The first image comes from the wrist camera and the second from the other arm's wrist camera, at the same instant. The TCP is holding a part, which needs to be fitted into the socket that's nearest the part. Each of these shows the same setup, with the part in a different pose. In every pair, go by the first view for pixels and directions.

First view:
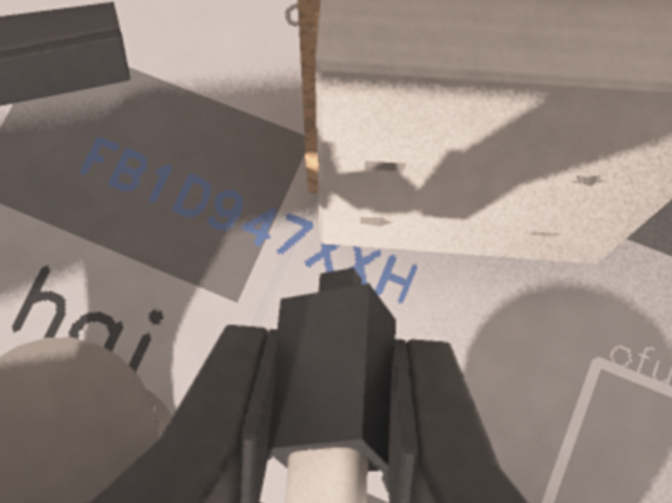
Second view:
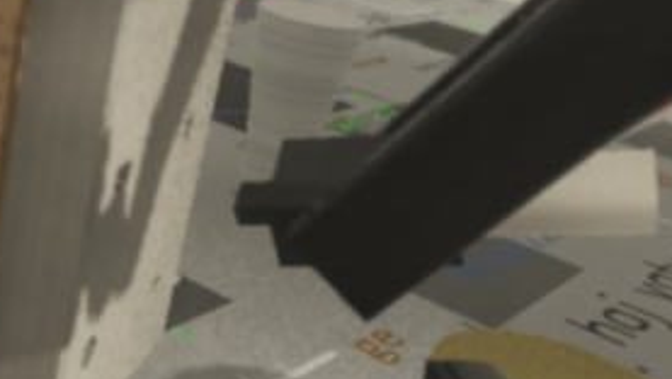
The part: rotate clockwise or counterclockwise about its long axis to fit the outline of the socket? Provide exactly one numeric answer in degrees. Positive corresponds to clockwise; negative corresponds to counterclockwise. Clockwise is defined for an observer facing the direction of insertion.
25

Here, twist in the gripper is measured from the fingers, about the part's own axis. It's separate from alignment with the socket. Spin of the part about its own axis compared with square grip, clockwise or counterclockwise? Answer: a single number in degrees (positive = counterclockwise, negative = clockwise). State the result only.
26

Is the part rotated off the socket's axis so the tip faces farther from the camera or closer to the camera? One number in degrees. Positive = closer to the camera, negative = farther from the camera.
-19

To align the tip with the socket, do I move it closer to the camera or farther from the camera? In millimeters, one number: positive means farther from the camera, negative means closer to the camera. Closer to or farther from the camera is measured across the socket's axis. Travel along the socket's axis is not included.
2.6

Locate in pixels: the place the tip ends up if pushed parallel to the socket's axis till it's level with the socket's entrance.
(349, 156)

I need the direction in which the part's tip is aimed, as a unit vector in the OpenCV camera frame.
[0.09, -0.83, 0.55]

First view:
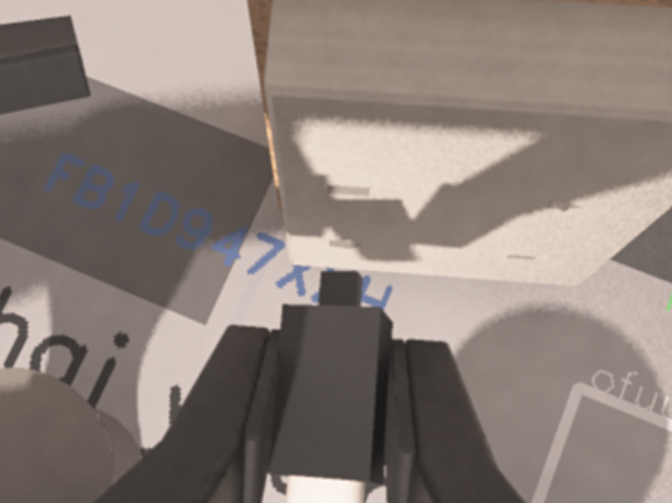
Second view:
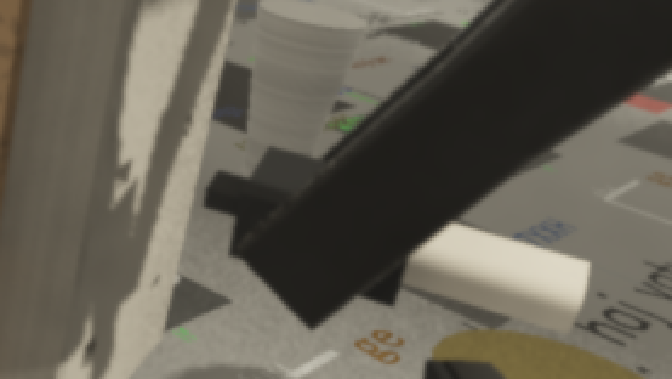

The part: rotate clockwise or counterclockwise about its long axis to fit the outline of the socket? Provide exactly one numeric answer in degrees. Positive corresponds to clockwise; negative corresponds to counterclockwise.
13

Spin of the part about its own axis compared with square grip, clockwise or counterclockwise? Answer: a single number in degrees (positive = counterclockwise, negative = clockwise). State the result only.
13

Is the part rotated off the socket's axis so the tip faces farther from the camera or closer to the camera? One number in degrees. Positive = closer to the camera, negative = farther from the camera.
0

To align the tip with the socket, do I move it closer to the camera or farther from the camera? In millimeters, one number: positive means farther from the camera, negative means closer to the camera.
1.7

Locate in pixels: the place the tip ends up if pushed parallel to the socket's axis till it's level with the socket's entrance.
(348, 186)

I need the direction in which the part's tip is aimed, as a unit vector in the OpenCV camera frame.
[0.09, -0.96, 0.25]

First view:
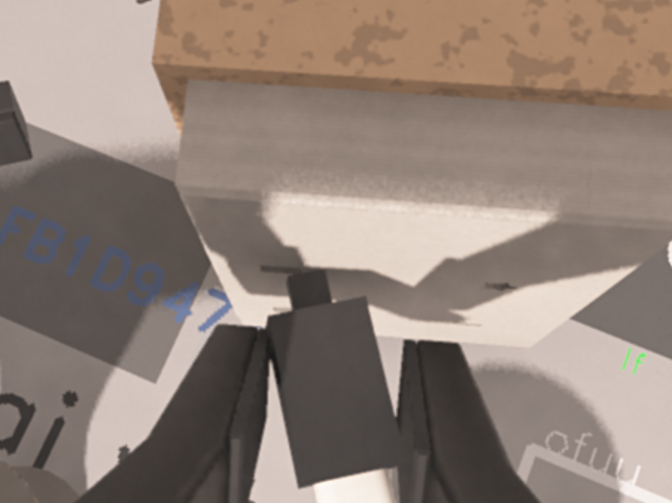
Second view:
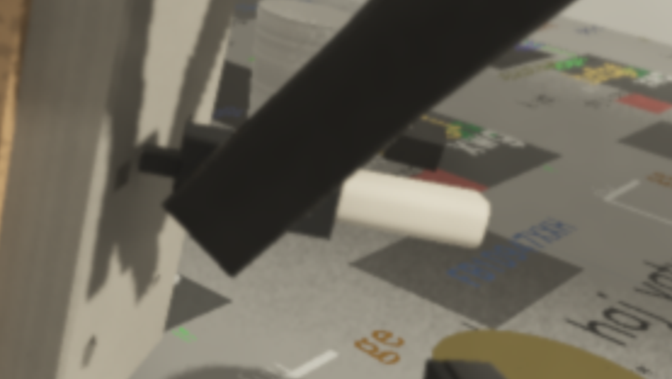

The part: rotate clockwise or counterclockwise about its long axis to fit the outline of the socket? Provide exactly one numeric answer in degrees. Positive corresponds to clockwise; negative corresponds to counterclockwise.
-6

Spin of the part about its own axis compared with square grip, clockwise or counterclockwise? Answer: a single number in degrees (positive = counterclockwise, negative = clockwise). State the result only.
-6

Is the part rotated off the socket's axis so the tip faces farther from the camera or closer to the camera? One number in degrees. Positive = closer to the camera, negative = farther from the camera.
-1

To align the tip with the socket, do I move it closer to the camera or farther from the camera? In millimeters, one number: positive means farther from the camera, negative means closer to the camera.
2.0

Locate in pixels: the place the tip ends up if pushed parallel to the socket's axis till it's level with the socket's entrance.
(305, 268)

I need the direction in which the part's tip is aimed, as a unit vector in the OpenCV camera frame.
[-0.21, -0.94, 0.26]
